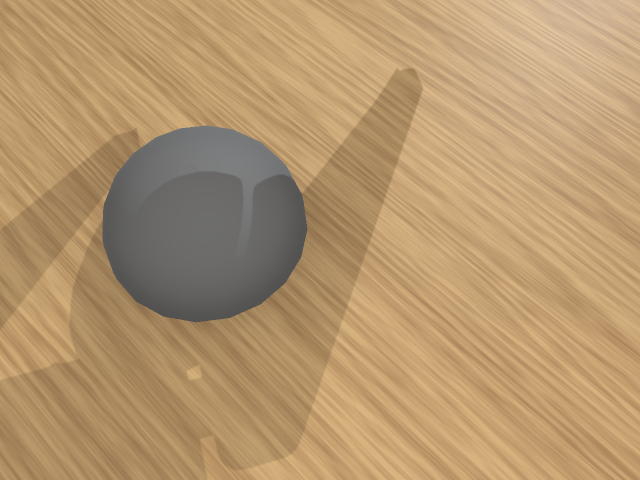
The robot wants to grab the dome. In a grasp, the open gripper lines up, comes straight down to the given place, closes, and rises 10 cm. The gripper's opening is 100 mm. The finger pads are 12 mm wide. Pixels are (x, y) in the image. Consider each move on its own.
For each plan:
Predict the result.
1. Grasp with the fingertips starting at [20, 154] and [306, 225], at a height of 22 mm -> It slips out of the fingers as they lift.
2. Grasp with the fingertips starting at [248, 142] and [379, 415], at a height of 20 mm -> A finger hits the dome on the way in.
